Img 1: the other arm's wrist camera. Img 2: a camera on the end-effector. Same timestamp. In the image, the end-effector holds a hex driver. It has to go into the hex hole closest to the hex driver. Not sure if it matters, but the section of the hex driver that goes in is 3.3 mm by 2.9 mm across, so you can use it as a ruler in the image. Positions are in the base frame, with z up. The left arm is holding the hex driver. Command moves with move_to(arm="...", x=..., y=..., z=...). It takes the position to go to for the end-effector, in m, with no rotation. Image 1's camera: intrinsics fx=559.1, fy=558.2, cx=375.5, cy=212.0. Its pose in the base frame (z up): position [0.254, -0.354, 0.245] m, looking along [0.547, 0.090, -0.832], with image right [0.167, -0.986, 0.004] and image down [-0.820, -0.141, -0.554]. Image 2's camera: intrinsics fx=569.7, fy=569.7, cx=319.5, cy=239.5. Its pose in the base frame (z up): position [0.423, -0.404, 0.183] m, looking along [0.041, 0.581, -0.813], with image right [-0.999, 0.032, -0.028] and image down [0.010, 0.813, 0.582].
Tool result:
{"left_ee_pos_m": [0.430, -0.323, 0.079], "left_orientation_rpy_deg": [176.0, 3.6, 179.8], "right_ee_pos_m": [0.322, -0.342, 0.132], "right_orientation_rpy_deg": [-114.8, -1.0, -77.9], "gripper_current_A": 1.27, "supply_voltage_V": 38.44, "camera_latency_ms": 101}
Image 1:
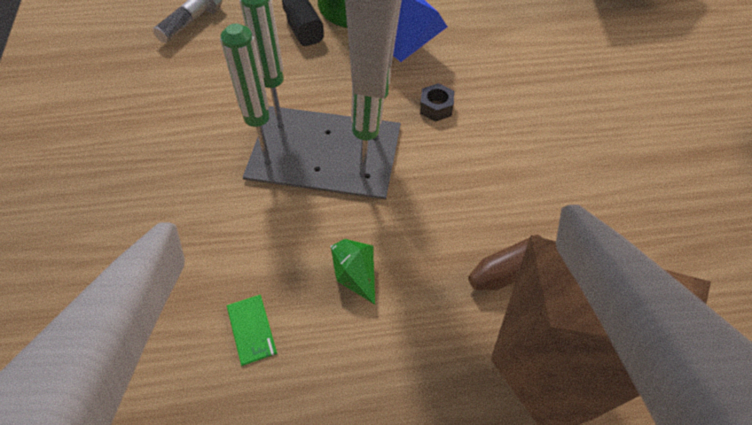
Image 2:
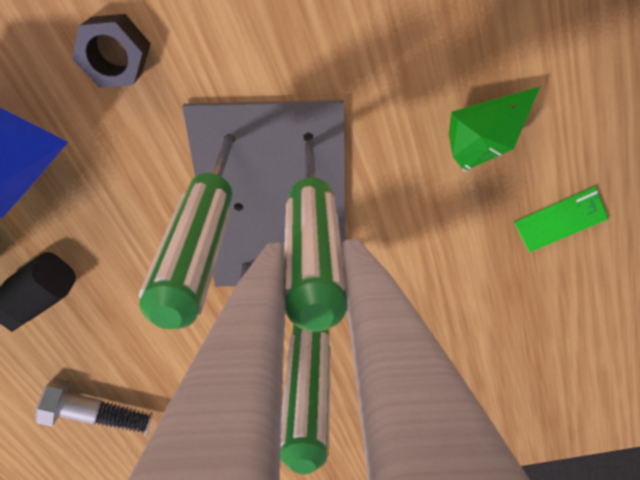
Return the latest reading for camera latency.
101 ms

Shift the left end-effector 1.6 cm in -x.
move_to(arm="left", x=0.414, y=-0.323, z=0.079)
